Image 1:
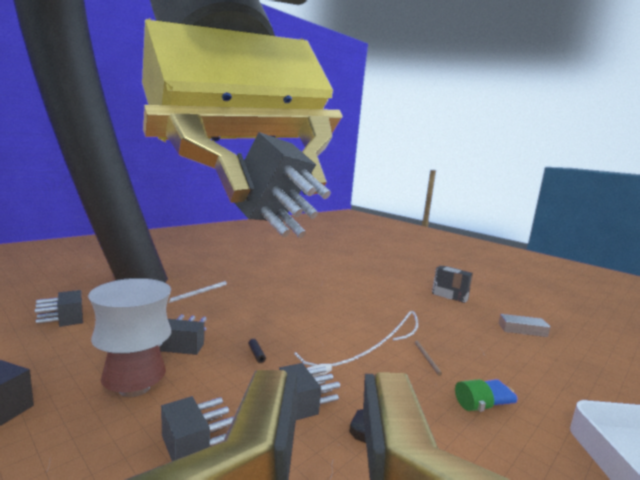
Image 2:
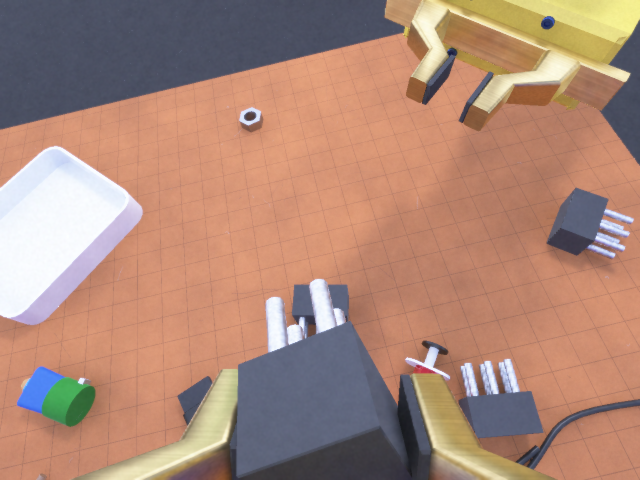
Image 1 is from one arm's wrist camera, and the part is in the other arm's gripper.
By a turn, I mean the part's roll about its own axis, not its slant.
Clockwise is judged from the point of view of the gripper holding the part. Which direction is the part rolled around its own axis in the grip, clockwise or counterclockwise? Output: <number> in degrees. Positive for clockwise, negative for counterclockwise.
-21.6
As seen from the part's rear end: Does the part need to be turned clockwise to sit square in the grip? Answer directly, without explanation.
yes
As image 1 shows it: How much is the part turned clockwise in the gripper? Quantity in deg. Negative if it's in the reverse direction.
21.6
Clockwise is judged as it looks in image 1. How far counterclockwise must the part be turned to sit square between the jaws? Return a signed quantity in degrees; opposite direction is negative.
21.6
